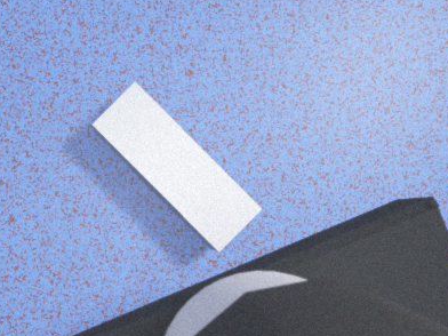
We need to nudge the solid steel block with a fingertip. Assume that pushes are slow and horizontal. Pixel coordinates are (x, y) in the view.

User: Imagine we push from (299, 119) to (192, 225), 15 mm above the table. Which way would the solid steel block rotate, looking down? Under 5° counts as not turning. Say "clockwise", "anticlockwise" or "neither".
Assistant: clockwise
